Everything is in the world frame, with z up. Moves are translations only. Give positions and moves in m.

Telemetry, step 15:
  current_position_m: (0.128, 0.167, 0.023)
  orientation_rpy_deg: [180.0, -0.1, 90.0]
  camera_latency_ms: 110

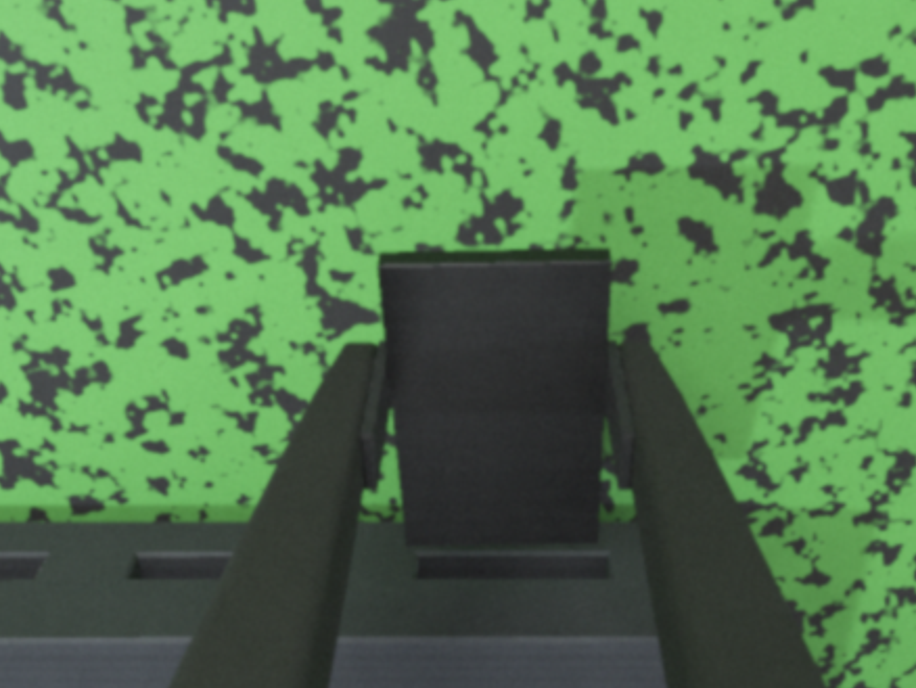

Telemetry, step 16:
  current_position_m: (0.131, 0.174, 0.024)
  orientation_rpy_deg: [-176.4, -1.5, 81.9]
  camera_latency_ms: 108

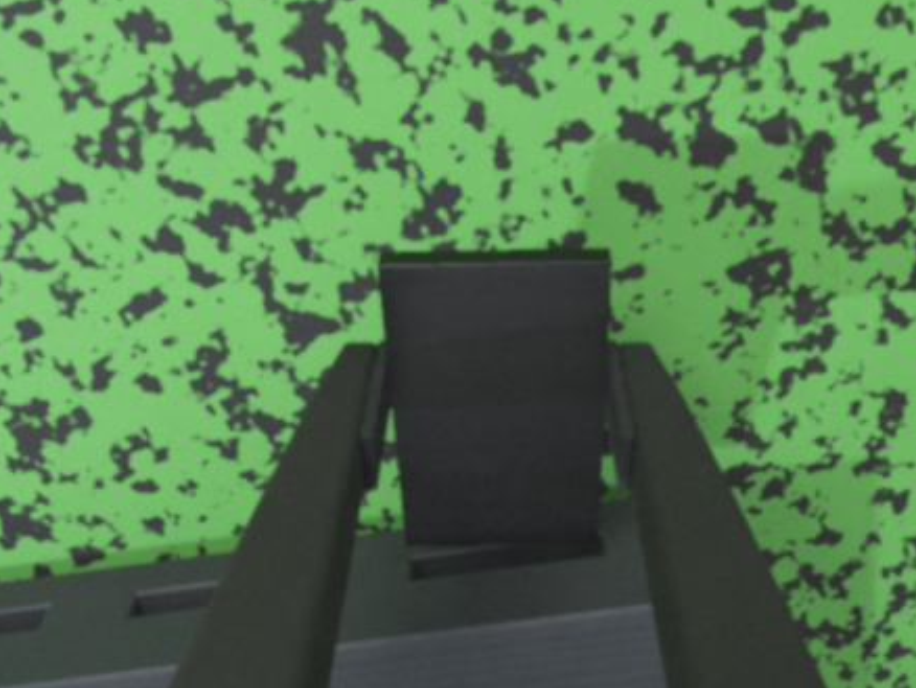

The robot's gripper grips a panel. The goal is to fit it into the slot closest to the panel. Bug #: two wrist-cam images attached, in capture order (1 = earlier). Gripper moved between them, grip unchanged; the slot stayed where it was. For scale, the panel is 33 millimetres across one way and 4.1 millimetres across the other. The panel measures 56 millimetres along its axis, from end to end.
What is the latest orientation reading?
[-176.4, -1.5, 81.9]

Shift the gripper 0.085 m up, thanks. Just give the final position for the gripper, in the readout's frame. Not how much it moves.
(0.131, 0.174, 0.109)
